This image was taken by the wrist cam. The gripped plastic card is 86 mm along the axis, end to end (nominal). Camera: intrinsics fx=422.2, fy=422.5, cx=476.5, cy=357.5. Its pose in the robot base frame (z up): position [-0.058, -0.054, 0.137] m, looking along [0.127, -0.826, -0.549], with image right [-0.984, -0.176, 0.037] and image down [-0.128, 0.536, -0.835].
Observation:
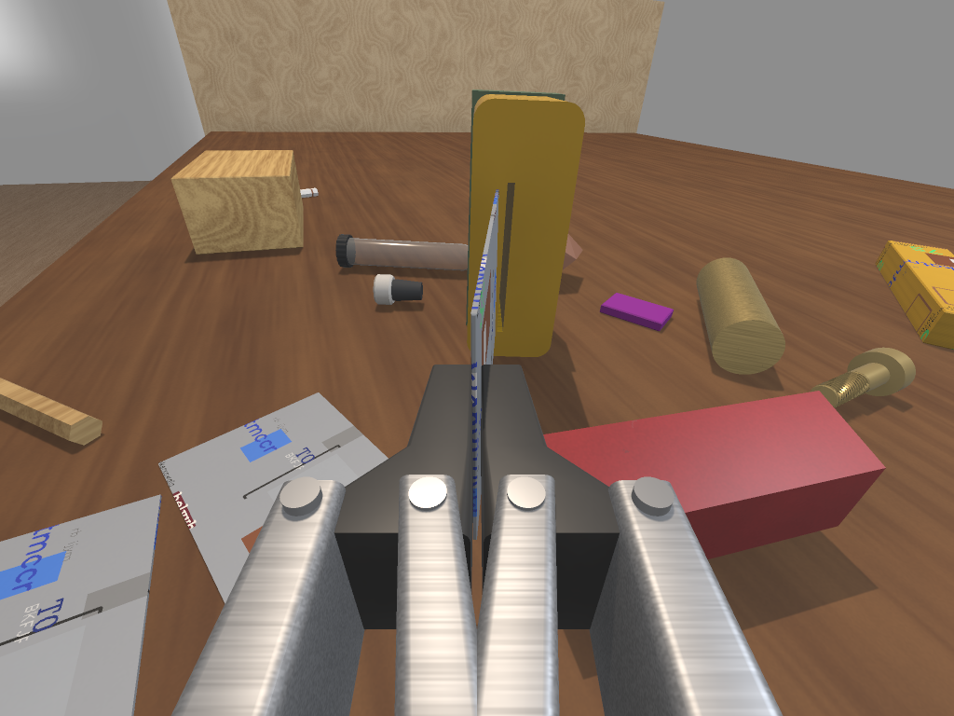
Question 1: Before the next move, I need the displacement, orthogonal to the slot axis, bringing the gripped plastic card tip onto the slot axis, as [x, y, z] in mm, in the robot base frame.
[-3.6, -0.6, 0.4]
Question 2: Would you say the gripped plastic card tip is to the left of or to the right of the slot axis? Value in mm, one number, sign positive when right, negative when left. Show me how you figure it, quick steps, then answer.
Leading end at (495, 271), slot at (505, 264)
Gap along the axis ≈ 5.4 mm
Pushed straight in, it lands at (494, 265)
Its miss has a component of 10.2 px left
Scale that way ≈ 2.79 px/mm
Offset = 10.2 / 2.79 = 3.7 mm
Answer: -3.7
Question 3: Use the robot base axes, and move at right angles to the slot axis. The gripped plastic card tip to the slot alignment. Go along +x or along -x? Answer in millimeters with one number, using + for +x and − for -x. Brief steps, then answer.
Move right ≈ 3.7 mm, along [-0.97, -0.17, 0.18]
Move to the far side ≈ 0.2 mm, along [-0.18, -0.03, -0.98]
x: 3.7 × -0.97 + 0.2 × -0.18 = -3.6 mm
Answer: -3.6
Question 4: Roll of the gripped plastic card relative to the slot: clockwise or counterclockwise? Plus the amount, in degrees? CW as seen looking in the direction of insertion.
Counterclockwise, 2°
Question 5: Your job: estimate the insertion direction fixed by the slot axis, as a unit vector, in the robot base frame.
[0.18, -0.98, 0.00]
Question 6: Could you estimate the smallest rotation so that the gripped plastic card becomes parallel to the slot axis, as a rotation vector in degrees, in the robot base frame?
[0, 0, 5]
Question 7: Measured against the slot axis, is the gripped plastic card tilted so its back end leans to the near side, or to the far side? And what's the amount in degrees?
Near side, 1°
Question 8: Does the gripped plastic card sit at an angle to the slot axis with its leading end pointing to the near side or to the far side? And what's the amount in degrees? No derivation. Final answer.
Far side, 1°
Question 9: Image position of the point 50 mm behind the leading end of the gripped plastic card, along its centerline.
(486, 345)
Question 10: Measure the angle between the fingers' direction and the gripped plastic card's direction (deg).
5°
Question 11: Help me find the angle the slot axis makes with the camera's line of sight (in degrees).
21°
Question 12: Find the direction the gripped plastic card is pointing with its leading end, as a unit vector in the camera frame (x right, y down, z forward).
[0.08, -0.54, 0.84]
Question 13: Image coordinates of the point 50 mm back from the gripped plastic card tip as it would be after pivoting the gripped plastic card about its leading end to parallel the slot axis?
(502, 346)
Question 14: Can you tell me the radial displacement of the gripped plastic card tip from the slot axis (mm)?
3.7 mm
